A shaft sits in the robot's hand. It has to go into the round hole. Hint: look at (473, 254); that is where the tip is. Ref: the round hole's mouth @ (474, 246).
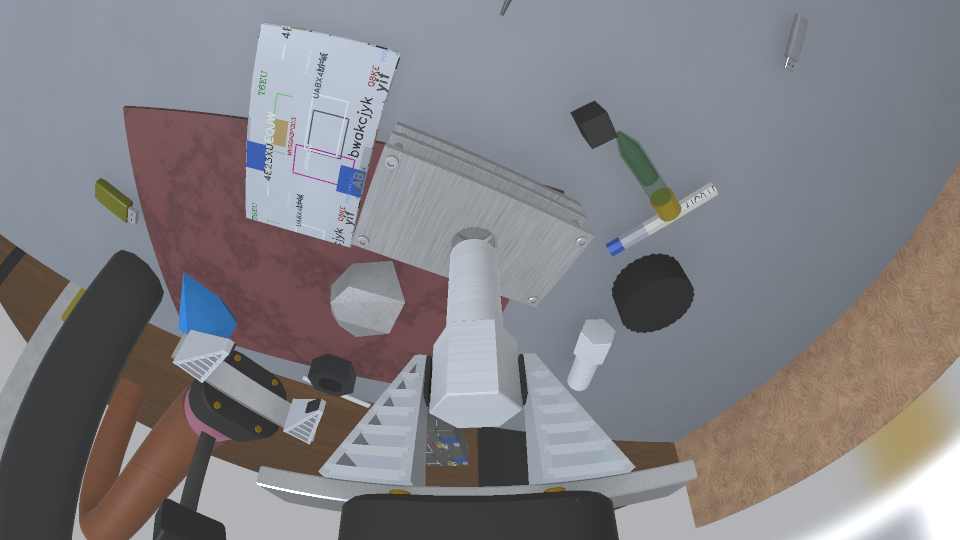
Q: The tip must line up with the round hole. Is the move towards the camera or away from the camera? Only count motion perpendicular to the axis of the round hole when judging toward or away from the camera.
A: Away
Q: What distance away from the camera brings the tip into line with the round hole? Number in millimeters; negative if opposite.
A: 9.3
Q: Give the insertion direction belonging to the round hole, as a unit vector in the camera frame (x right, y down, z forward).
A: [-0.02, -0.66, 0.75]
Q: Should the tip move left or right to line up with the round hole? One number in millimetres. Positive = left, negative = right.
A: -0.4
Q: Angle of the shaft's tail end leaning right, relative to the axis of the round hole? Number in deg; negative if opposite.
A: 0
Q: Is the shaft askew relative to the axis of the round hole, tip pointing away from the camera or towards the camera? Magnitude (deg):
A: 1° towards
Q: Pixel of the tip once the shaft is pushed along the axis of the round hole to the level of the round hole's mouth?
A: (473, 231)
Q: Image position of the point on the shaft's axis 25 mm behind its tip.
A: (474, 295)
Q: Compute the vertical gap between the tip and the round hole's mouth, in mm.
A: 17.8
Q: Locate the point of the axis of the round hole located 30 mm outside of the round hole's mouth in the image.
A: (474, 288)
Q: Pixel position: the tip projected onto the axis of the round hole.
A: (474, 270)
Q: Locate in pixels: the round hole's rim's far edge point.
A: (474, 262)
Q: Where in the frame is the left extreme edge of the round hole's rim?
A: (453, 246)
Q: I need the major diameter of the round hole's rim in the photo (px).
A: 42
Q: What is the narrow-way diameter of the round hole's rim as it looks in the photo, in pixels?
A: 33
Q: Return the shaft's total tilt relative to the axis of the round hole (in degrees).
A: 1
